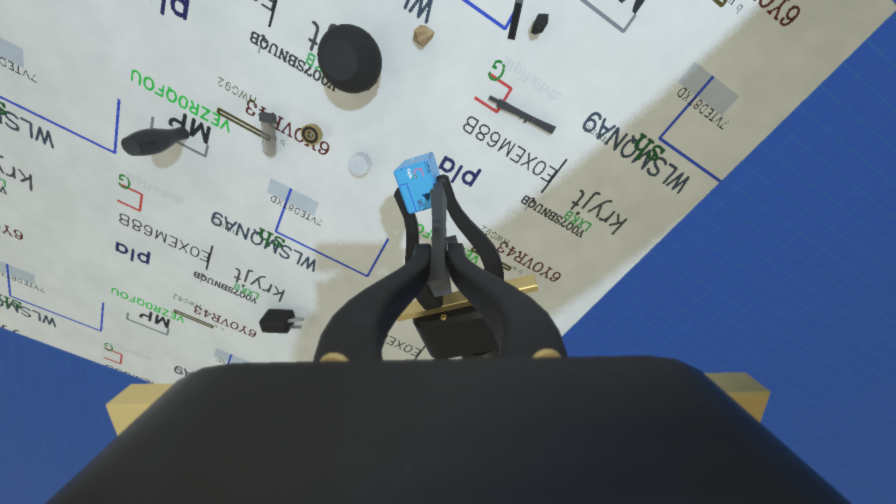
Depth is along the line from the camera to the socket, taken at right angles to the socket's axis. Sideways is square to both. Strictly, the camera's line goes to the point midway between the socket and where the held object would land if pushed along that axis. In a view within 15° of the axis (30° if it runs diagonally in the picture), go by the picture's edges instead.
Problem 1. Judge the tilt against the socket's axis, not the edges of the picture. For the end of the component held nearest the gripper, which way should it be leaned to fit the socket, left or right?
left
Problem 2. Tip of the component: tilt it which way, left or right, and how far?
10° to the right
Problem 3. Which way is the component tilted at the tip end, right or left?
Left
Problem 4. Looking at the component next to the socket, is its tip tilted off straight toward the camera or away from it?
Its tip is tilted off toward the camera.
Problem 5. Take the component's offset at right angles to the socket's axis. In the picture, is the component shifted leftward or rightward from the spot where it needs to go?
It's shifted rightward.
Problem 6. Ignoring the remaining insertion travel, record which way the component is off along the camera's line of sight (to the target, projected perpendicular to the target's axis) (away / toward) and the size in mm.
Toward, 9.3 mm
